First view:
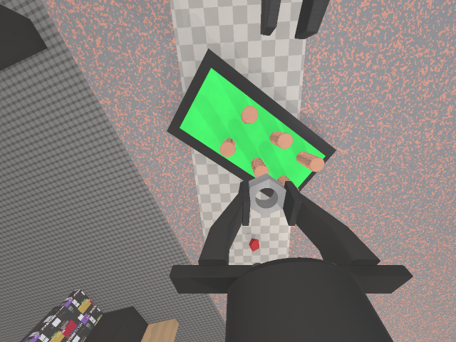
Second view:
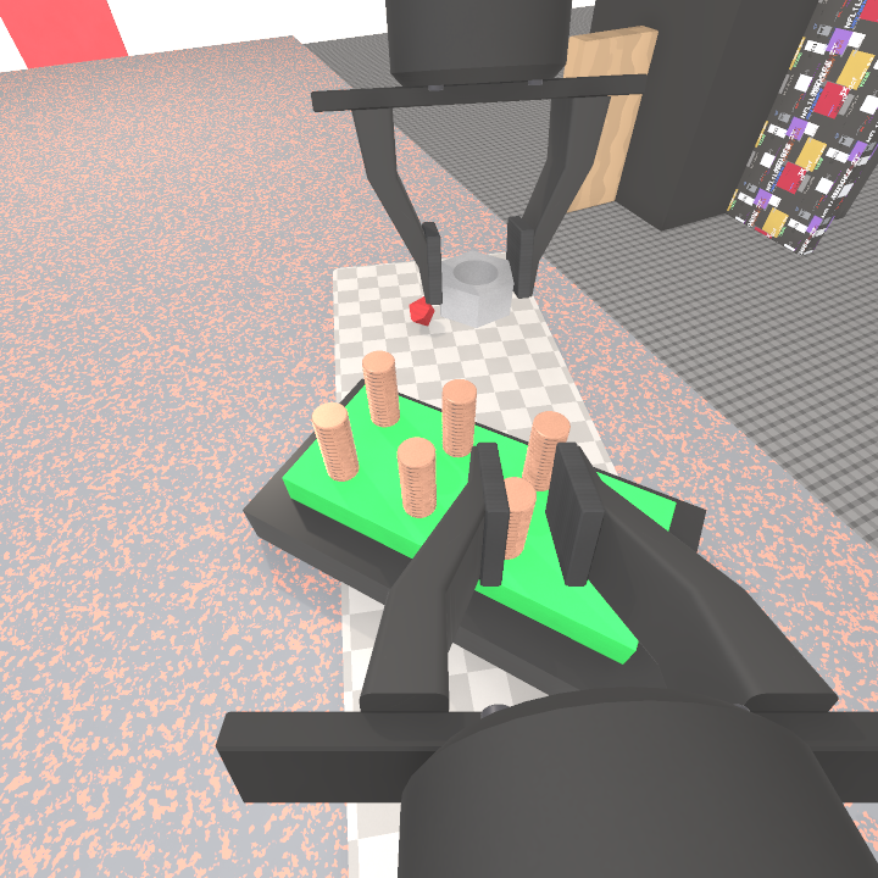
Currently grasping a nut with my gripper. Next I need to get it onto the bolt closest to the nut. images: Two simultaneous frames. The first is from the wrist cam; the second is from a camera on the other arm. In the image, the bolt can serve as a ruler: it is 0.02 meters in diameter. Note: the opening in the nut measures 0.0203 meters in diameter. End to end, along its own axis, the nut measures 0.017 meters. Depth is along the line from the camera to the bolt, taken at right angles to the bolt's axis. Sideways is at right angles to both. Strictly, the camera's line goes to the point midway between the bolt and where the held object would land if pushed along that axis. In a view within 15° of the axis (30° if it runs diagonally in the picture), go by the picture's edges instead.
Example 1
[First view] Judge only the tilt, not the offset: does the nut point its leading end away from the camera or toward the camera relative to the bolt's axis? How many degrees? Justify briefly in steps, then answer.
If it were straight, the nut would be seen about 26° from end-on
It's seen about 25° from end-on
Its rear end leans 26 - 25 = 1° toward the camera, so its leading end points away from the camera
Final answer: 1° away

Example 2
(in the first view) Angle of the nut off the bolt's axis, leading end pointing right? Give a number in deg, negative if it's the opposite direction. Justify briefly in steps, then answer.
Leading end at (263,190)
10 mm back along its center line: (265,195)
If it were straight, that would be at (265,195)
The difference has a component of 0.1 px left
At about 1.08 px/mm, that's 0.1 / 1.08 = 0.1 mm
Its rear end leans asin(0.1 / 10) = 1° that way, so its leading end points right
Final answer: 1
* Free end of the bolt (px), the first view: (261,172)
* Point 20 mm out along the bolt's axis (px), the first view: (264,177)
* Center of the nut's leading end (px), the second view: (473,304)
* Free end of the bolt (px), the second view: (459,390)
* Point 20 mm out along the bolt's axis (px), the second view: (460,363)
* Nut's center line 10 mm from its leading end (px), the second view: (474,285)
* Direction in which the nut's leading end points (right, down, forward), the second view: [0.01, 0.64, 0.77]
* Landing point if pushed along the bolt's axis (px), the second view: (469,386)
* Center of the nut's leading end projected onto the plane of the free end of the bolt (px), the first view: (257,174)

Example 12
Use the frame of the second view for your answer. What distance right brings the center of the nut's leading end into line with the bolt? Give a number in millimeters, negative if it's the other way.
-5.2

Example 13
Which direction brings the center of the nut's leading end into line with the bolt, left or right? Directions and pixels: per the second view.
Left
